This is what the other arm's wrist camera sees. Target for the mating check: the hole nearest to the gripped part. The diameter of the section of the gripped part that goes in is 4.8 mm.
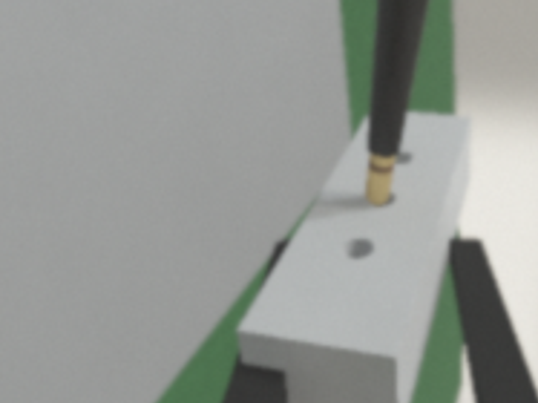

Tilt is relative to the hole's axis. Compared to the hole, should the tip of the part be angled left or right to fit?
Right.
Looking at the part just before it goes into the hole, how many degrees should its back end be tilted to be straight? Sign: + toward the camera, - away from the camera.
-3°
